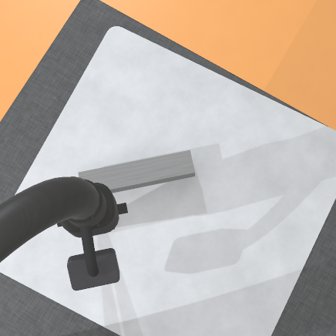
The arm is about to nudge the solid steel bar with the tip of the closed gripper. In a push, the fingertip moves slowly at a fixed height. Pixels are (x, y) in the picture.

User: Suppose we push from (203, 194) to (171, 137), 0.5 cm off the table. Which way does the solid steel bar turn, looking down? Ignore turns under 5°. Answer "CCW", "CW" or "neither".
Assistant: CCW
